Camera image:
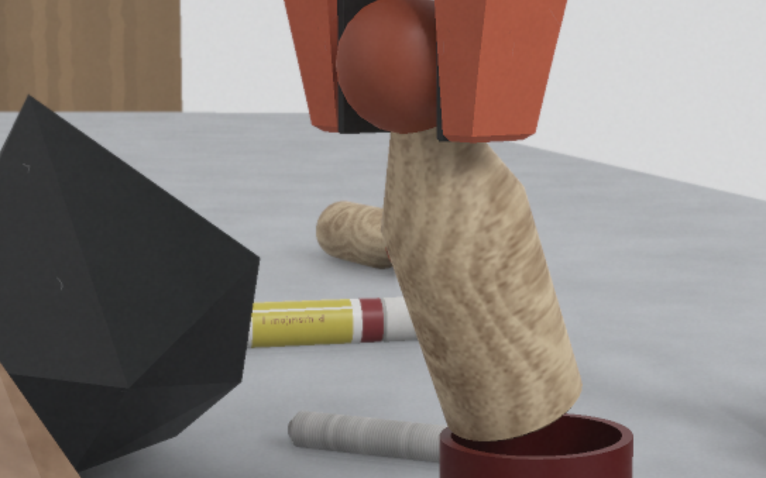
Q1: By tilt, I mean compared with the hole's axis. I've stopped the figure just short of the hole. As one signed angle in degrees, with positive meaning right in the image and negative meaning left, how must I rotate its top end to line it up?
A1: 16°

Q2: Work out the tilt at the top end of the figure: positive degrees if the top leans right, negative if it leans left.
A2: -16°

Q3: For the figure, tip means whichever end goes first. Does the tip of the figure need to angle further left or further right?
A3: Further left

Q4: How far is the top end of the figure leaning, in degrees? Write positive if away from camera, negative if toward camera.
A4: -17°

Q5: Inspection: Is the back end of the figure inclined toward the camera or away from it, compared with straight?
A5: The back end is inclined 17° toward the camera.

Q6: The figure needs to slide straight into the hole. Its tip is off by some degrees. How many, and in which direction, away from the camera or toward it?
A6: 17 degrees, away from the camera.

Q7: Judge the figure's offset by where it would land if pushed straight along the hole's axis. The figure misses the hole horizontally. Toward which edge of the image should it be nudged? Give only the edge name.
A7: right

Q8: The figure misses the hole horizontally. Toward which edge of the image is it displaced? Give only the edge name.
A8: left

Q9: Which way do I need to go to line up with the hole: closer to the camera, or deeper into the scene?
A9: Closer to the camera.

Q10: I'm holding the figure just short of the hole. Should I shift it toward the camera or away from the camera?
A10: I should shift it toward the camera.
